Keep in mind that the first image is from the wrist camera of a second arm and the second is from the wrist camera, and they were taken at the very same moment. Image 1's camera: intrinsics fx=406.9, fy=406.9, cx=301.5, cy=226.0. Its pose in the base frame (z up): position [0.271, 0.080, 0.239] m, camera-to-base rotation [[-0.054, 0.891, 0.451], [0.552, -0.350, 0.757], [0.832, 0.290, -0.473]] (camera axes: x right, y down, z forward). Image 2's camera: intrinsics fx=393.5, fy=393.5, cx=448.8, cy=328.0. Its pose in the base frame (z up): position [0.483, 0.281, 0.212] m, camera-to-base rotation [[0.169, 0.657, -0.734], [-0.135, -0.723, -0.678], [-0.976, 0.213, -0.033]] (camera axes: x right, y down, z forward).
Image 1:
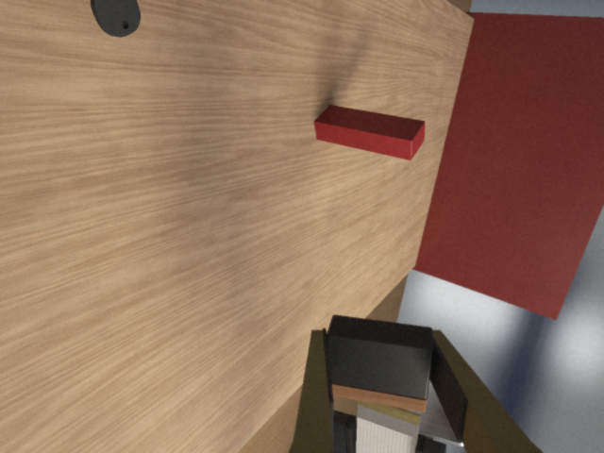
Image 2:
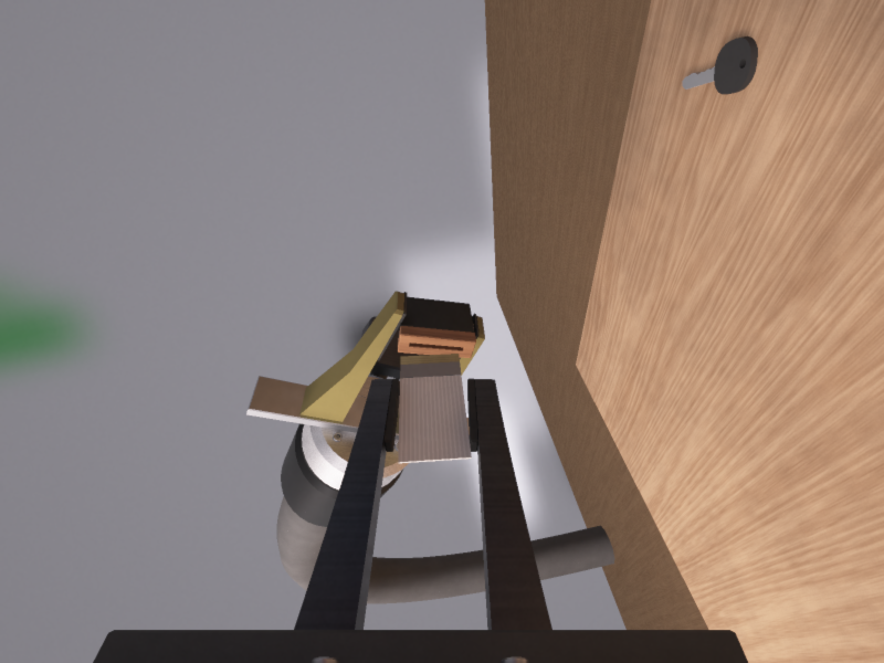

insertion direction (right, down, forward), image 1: [-0.03, -0.91, -0.40]
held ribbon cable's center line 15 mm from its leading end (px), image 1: (386, 436)
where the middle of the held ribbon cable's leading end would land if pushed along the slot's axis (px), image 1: (390, 381)
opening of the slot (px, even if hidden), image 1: (376, 391)
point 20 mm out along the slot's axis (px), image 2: (439, 387)
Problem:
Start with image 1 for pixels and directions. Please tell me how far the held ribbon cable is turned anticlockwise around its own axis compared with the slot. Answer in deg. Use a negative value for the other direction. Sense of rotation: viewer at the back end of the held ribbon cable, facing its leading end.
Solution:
11
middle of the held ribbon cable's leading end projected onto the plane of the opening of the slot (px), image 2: (428, 336)
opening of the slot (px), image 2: (437, 347)
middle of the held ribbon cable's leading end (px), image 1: (388, 404)
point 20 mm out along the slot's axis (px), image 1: (373, 436)
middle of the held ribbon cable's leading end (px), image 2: (429, 356)
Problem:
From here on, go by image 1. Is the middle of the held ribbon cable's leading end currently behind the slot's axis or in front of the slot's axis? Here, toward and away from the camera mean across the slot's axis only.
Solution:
behind
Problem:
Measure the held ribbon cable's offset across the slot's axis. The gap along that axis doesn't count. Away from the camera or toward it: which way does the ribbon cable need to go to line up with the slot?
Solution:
toward
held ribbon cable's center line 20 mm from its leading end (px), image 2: (432, 401)
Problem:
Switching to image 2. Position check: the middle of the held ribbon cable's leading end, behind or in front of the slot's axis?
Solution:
in front
